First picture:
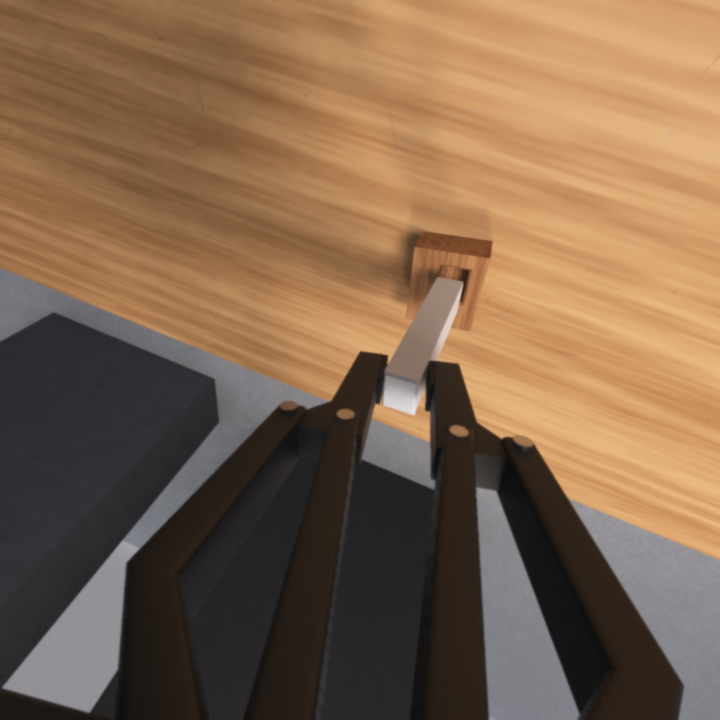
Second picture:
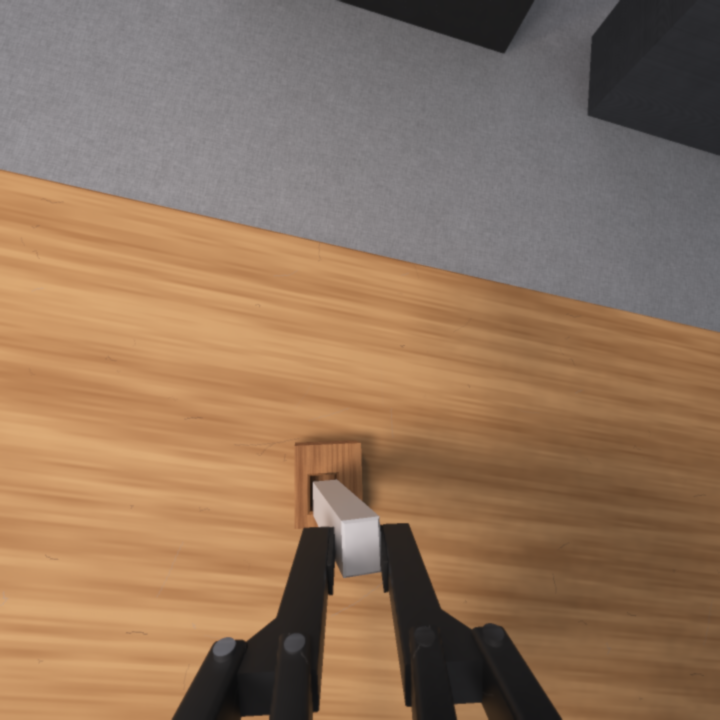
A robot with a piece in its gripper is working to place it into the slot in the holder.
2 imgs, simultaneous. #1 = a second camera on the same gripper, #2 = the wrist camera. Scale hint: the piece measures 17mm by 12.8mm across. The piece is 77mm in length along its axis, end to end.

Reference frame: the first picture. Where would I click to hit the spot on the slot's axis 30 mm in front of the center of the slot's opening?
(442, 314)

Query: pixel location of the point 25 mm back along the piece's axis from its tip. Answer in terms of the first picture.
(435, 319)

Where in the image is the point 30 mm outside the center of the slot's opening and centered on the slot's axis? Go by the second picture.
(327, 506)

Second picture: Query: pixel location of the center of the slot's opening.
(323, 493)

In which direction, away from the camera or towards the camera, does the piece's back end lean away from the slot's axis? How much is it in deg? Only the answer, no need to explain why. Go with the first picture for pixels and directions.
1° away

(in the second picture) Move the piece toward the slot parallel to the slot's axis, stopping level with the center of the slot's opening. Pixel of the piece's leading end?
(324, 493)

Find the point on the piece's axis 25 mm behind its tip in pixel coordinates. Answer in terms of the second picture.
(333, 508)

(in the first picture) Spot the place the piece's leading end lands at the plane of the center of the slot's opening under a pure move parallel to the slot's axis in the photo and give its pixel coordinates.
(450, 285)

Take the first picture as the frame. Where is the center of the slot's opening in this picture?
(451, 285)

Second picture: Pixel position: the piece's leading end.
(325, 497)

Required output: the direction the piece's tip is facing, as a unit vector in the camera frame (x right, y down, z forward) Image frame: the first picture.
[0.40, -0.60, 0.70]

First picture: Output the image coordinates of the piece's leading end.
(448, 293)

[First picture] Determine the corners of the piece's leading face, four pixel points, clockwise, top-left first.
(439, 277), (461, 282), (456, 309), (435, 304)

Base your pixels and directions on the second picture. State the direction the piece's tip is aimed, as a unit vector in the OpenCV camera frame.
[-0.25, 0.16, 0.96]

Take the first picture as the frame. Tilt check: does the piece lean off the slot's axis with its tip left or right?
Right

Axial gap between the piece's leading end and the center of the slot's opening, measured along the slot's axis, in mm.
9.6 mm
